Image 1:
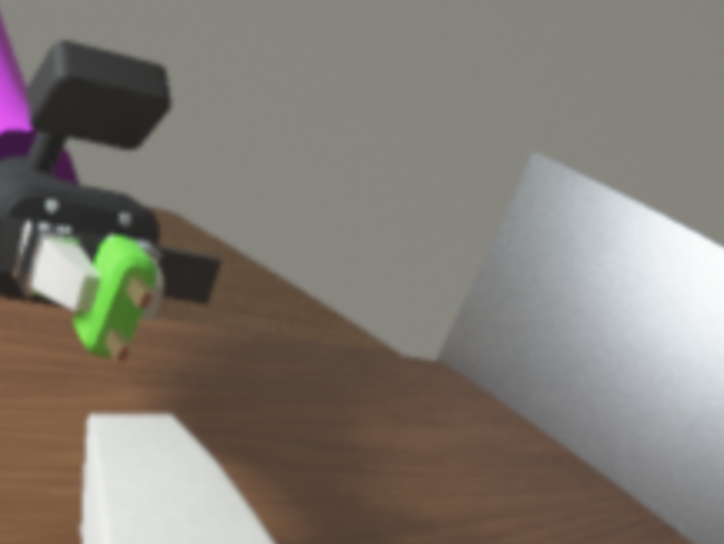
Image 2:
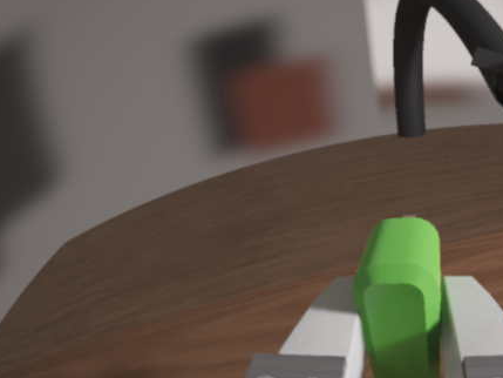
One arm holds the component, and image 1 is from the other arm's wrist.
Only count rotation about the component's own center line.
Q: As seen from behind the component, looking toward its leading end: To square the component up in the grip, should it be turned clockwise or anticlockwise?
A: Clockwise

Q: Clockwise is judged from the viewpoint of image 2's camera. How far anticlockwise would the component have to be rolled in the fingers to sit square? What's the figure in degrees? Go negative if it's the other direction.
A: -4.9

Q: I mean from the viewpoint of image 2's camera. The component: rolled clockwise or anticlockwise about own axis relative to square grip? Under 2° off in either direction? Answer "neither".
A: Anticlockwise

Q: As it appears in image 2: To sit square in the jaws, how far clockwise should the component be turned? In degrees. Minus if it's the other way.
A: 4.9

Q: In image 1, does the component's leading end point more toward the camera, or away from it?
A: Toward
